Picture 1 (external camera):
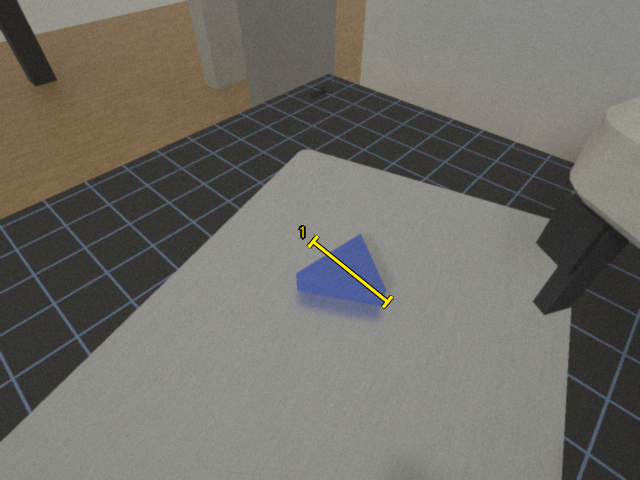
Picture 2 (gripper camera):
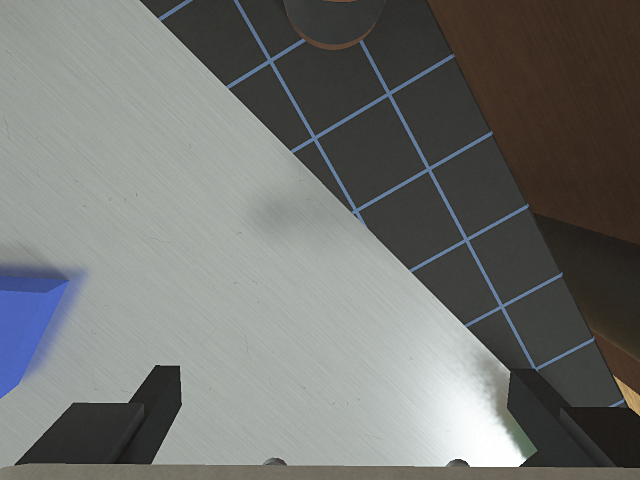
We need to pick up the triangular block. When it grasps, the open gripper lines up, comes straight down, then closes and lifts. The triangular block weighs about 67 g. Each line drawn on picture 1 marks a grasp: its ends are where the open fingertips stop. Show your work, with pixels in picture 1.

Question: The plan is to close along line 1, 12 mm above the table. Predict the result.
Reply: Open fingertips: (313, 241) and (387, 301)
Way in: clear.
The fingers overlap it by 15 mm from their tips.
Width at the pads: 65 mm
Once gripped, the pads press on it head-on.
Weight: about 67 g
Center of mass: (346, 272), 14 mm horizontally from the middle of where it's gripped
The pads can hold that.
Answer: It's held firmly, and lifts cleanly.
